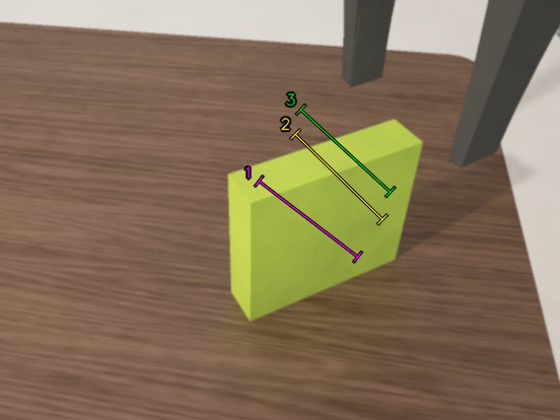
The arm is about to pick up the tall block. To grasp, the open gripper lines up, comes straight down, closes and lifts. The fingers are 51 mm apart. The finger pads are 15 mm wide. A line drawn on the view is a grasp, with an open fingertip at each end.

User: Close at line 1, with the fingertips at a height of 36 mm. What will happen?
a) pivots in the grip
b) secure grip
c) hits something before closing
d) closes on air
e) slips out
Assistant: b
